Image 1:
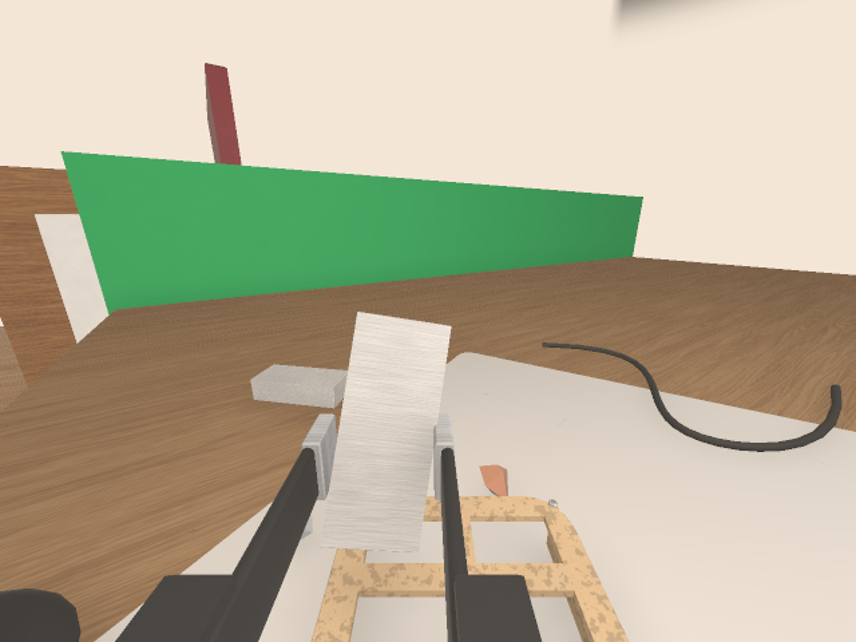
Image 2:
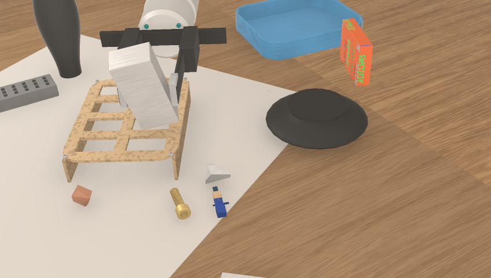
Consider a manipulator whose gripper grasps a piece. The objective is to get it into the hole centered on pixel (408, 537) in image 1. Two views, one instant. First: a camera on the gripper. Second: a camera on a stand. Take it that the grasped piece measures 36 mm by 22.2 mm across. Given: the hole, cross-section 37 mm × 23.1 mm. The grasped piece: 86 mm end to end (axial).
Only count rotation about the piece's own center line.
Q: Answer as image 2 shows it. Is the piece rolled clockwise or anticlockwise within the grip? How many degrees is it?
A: anticlockwise, 9 deg
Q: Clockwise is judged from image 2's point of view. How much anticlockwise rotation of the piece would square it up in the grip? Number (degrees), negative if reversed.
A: -9
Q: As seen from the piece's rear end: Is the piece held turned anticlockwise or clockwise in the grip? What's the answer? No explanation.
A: anticlockwise
